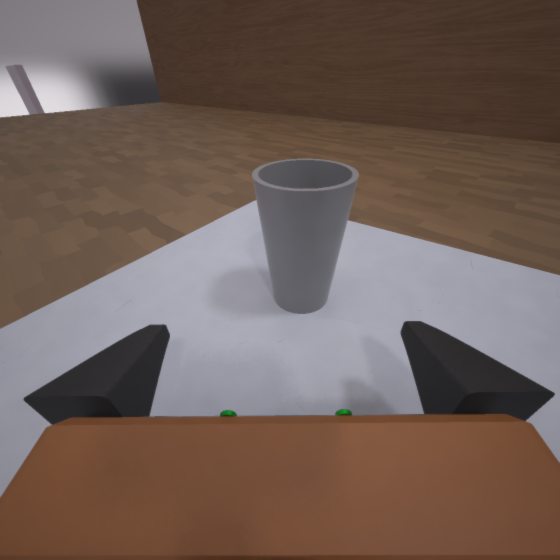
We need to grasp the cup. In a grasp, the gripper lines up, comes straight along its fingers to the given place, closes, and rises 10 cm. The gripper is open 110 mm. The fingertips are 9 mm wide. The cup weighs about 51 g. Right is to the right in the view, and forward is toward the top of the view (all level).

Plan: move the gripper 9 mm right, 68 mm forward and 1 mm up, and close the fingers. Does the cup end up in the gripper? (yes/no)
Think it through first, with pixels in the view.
Open fingertips: [214, 252] and [380, 249]
Their height above the table: 47 mm
Way in: clear.
The fingers overlap it by 17 mm from their tips.
Width at the pads: 48 mm
Once gripped, the pads press on it about 20° from head-on.
Weight: about 51 g
Center of mass: [302, 244]
The pads can hold that.
Answer: yes
